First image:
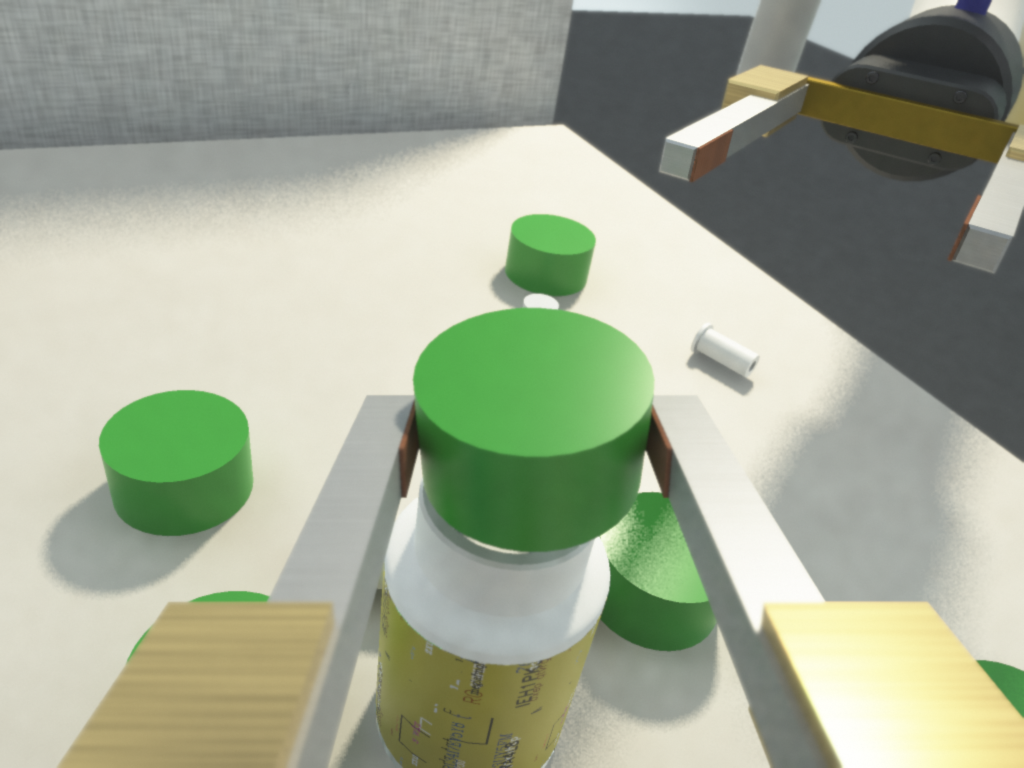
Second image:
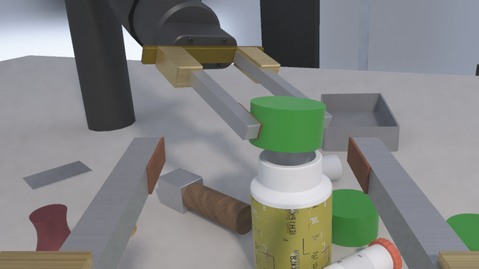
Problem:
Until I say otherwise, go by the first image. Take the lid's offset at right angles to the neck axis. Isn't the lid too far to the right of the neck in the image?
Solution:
Yes
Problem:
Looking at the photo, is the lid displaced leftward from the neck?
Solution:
No
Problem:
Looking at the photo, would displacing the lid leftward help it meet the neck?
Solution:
Yes
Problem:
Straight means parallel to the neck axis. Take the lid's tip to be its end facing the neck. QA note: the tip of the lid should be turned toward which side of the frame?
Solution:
Left
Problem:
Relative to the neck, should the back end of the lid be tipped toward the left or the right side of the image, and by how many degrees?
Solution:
Toward the right side, 8 degrees
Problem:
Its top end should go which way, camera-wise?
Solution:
Away from the camera.
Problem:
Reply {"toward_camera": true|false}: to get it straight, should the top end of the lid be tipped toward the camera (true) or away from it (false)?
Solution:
{"toward_camera": false}
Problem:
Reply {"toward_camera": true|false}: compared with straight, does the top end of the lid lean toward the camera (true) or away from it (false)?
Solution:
{"toward_camera": true}
